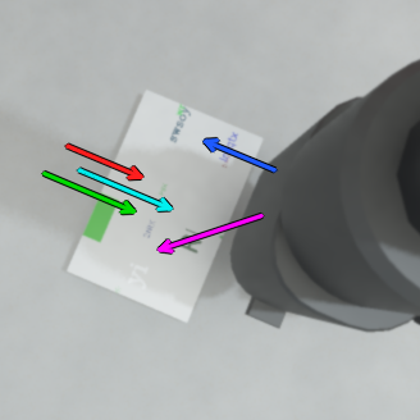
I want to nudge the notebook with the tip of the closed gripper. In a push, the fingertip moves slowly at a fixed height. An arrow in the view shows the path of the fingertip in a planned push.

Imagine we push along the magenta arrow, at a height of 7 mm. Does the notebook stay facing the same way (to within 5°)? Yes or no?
No

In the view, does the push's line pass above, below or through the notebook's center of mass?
Below it

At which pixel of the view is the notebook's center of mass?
(165, 205)
